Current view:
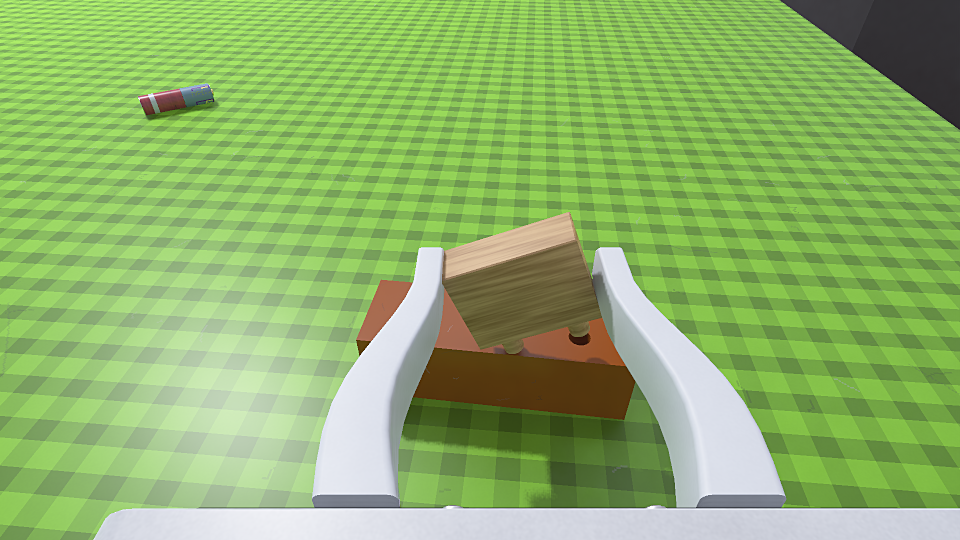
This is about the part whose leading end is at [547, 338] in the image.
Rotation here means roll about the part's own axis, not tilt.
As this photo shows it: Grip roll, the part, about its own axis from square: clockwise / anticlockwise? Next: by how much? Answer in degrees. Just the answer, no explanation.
anticlockwise, 1 degree
